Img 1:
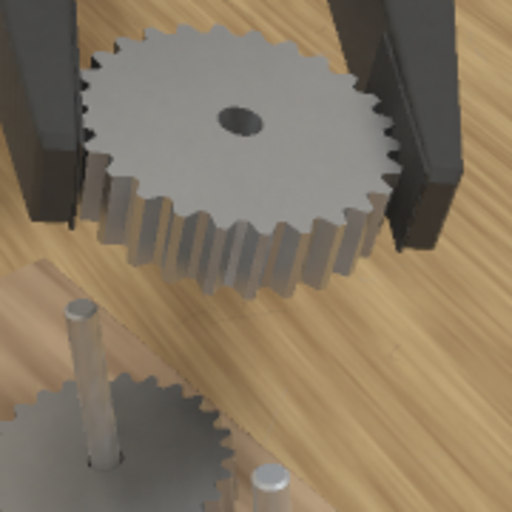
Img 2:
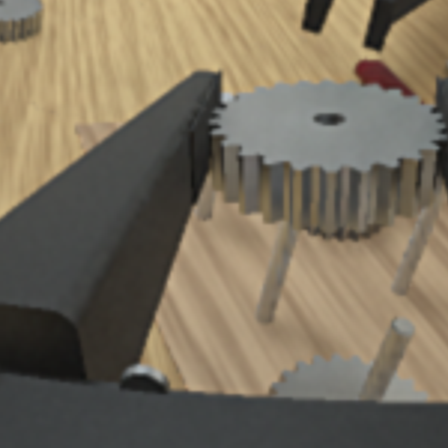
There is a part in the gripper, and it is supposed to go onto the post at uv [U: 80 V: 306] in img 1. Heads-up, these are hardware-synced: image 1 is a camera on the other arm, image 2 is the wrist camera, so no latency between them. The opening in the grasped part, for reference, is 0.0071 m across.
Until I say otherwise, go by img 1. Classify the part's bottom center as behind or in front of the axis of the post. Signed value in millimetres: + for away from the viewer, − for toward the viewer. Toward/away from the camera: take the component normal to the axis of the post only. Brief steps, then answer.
Img 1: bottom at (226, 187), post at (80, 306)
Img 2: bottom at (327, 173), post at (403, 324)
Let g be the gap along the axis, d the offset away from img 1's camera, and s the offset to the right in img 1
s ≈ 26.3 mm
In img 1 it looks 15.3 mm out along the axis: 0.79 g + 0.62 d - 0.04 s = 15.3
In img 2 it looks 23.3 mm out along the axis: 0.76 g - 0.61 d - 0.21 s = 23.3
Solving: g = 29.2 mm, d = -10.9 mm
Final answer: -10.9
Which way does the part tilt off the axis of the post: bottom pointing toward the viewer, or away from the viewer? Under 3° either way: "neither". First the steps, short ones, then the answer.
Bottom at (226, 187)
10 mm back along its center line: (237, 135)
If it were straight, that would be at (222, 132)
The difference has a component of 3.6 px toward the viewer
At about 3.59 px/mm, that's 3.6 / 3.59 = 1.0 mm
Its top leans asin(1.0 / 10) = 6° that way, so its bottom points away from the viewer
Final answer: Away
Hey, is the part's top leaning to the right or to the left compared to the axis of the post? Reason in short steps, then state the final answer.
Bottom at (226, 187)
10 mm back along its center line: (237, 135)
If it were straight, that would be at (222, 132)
The difference has a component of 13.9 px to the right
At about 6.55 px/mm, that's 13.9 / 6.55 = 2.1 mm
Its top leans asin(2.1 / 10) = 12° that way, so its bottom points to the left
Final answer: Right
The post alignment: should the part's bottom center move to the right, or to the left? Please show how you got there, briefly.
Bottom at (226, 187), post at (80, 306)
Gap along the axis ≈ 29.3 mm
Pushed straight on, it lands at (235, 330)
Its miss has a component of 151.1 px to the right
Scale that way ≈ 5.75 px/mm
Offset = 151.1 / 5.75 = 26.3 mm
Final answer: Left
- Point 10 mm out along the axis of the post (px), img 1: (72, 261)
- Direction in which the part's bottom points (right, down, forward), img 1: [-0.22, 0.64, 0.73]
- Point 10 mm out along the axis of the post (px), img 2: (417, 293)
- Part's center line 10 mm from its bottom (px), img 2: (328, 130)
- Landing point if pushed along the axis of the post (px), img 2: (296, 272)
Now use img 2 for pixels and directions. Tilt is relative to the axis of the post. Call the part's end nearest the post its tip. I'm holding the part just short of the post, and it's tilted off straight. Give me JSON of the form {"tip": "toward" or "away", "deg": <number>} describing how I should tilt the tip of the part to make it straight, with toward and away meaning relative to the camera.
{"tip": "away", "deg": 3}
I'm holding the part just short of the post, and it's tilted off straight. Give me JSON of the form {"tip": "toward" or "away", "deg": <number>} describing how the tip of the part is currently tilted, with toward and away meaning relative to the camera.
{"tip": "toward", "deg": 3}
